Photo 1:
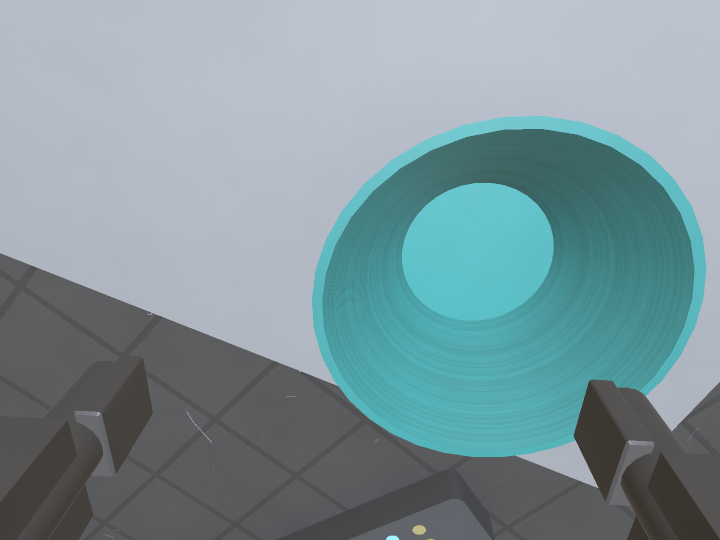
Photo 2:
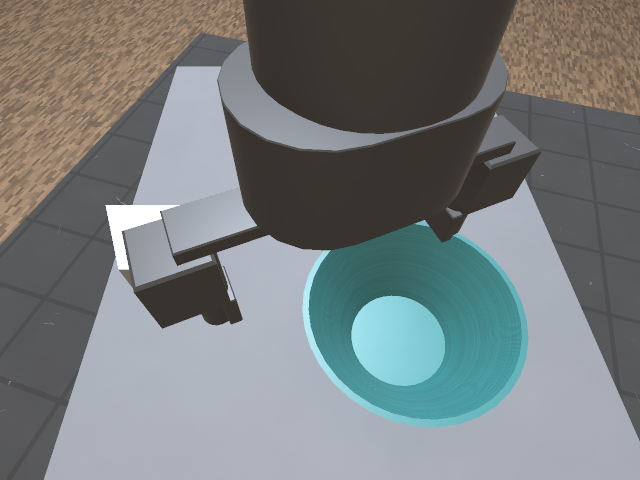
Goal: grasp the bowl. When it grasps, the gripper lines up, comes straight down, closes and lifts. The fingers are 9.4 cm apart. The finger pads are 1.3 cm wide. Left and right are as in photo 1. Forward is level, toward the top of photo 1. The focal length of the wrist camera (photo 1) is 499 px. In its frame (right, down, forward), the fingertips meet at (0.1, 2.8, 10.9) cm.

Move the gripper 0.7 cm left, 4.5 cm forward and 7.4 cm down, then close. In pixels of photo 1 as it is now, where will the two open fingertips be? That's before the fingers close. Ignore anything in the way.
(200, 122) and (497, 135)

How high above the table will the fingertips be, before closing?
3.7 cm

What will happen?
A finger hits the bowl on the way in.
